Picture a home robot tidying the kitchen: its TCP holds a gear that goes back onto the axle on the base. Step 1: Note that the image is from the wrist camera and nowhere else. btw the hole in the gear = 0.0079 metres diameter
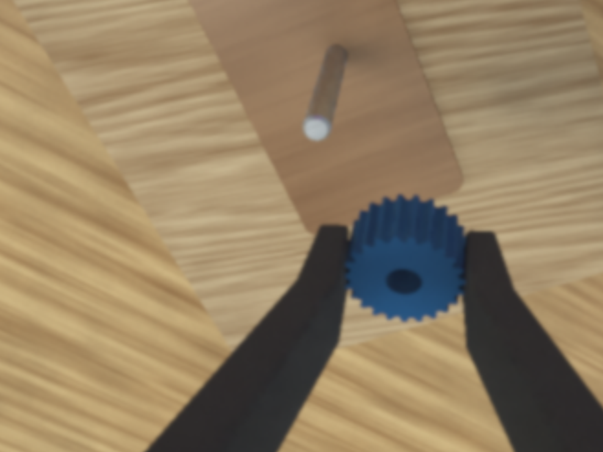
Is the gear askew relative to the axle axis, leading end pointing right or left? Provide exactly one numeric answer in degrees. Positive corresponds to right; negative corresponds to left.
2

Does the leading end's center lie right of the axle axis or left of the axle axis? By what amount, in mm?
25.5 mm right

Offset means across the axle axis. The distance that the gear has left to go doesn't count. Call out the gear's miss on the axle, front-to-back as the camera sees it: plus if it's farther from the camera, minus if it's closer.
+9.1 mm

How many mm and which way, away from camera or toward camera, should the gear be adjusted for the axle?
9.1 mm toward the camera.

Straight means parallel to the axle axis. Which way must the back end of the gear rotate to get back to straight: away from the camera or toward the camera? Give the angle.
Toward the camera, 12°

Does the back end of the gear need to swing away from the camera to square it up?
No
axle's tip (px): (316, 129)
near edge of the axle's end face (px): (317, 119)
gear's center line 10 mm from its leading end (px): (405, 269)
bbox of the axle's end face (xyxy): [305, 119, 327, 139]
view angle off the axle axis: 24°
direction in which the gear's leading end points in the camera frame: [0.09, -0.65, 0.75]
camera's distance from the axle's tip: 19.8 cm
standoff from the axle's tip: 32.5 mm
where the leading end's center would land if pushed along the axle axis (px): (409, 174)
